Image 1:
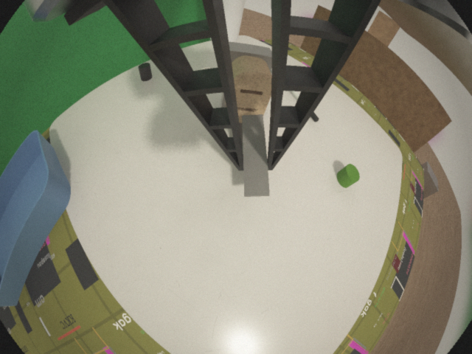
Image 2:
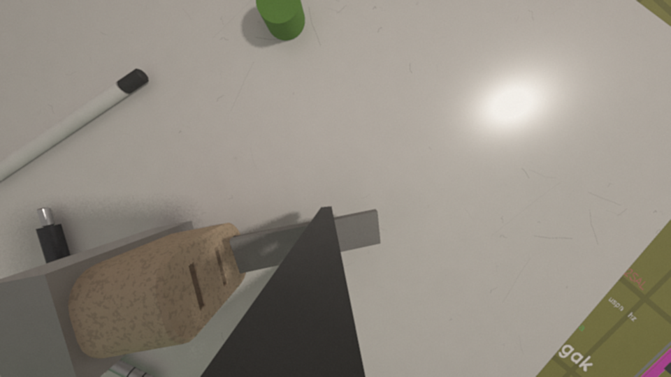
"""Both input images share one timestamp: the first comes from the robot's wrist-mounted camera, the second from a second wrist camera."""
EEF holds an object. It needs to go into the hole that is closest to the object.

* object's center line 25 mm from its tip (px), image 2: (290, 244)
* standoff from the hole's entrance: 8 mm
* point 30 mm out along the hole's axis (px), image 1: (250, 136)
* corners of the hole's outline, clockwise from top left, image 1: (237, 107), (257, 109), (256, 112), (236, 110)
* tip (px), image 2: (235, 256)
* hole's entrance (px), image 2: (221, 266)
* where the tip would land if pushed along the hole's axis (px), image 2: (218, 259)
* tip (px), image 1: (252, 115)
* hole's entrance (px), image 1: (246, 109)
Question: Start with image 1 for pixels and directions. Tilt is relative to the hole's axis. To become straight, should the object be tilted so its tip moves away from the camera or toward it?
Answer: It should be tilted so its tip moves away from the camera.
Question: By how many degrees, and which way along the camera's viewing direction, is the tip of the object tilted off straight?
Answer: 7.4° toward the camera
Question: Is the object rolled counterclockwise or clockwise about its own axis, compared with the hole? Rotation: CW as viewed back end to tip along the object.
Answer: counterclockwise
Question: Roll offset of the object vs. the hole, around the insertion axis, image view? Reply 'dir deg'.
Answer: ccw 15.0
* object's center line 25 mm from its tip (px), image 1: (254, 141)
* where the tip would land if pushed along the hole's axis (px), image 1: (251, 109)
